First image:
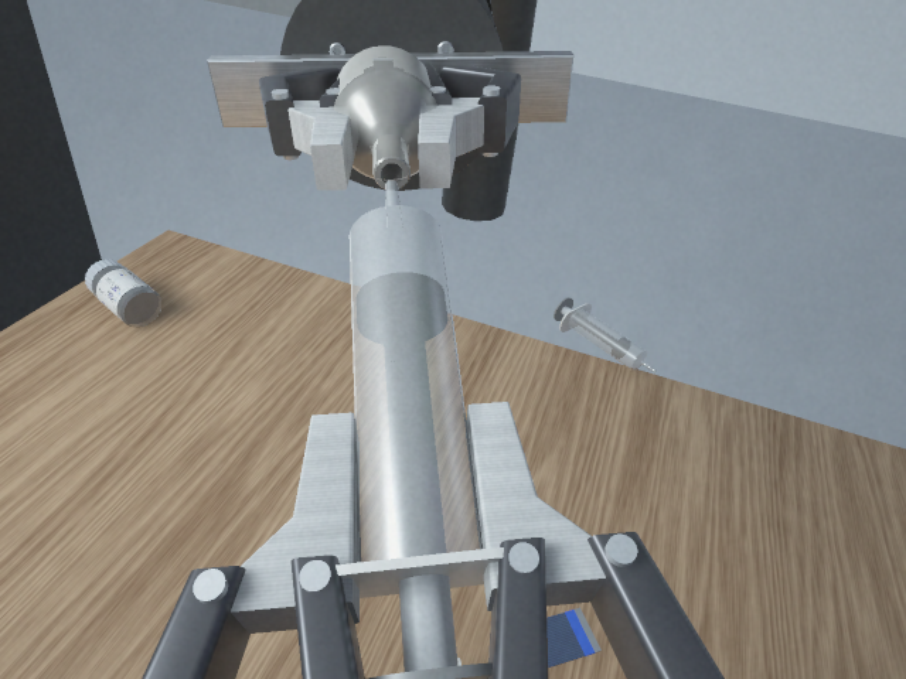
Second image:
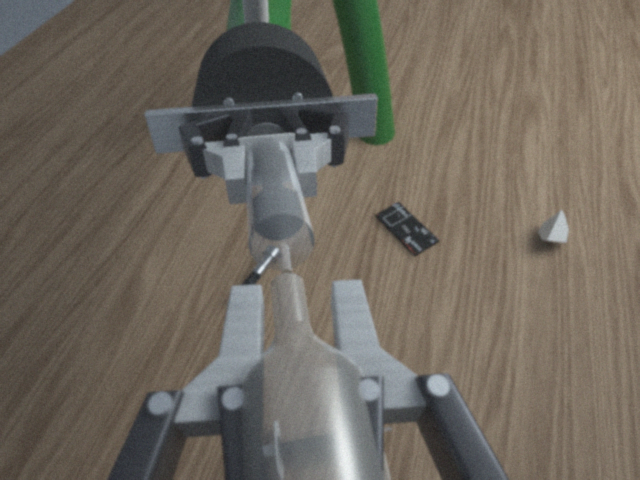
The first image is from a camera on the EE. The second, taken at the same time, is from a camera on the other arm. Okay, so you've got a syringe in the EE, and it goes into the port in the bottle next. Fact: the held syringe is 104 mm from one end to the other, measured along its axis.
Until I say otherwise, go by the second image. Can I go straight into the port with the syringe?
Not yet. Swing the syringe's tail end 20 degrees nearer to the camera, pivoting on its tip. Move the syringe 0.1 cm nearer to the camera. Then push it straight in.
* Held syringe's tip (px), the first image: [391, 184]
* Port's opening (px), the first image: [392, 174]
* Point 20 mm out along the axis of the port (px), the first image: [395, 213]
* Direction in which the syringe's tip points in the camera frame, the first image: [-0.11, -0.85, 0.52]
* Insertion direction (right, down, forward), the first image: [-0.11, -0.62, 0.78]
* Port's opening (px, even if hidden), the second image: [286, 281]
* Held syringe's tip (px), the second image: [286, 273]
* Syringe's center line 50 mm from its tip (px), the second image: [274, 196]
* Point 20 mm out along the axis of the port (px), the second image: [279, 226]
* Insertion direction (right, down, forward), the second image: [0.15, 0.77, -0.62]
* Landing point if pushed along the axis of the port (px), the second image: [287, 283]
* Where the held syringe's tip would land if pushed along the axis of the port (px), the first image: [390, 178]
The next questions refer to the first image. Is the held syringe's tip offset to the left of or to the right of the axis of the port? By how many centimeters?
0.0 cm
